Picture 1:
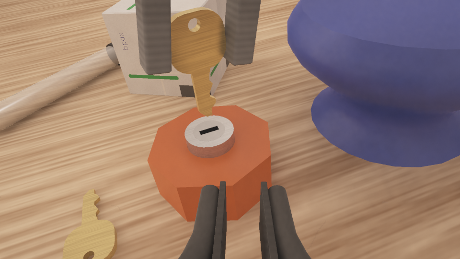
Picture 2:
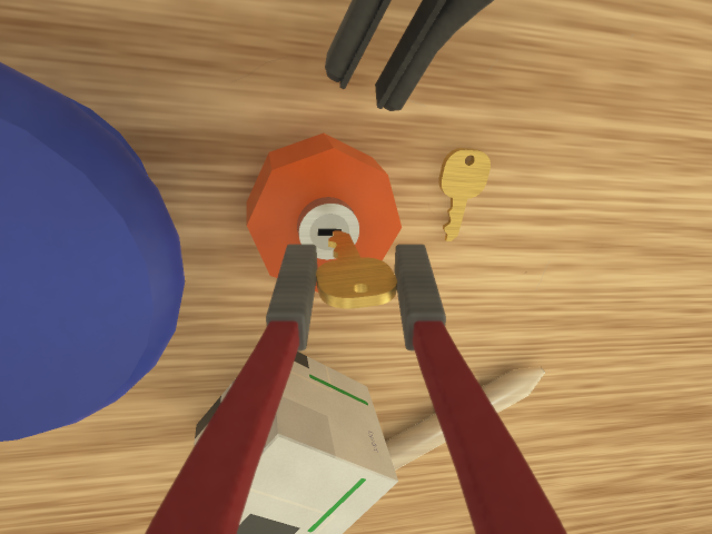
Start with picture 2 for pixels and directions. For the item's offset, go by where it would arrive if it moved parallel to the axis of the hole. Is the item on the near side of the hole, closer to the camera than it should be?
Yes
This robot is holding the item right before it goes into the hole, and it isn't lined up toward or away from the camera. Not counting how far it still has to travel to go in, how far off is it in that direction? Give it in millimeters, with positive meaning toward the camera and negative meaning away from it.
+4.1 mm
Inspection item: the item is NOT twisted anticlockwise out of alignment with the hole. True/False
False
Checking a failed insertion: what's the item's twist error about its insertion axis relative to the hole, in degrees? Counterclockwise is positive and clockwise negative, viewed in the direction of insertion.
6°
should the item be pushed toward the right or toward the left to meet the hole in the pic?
toward the left
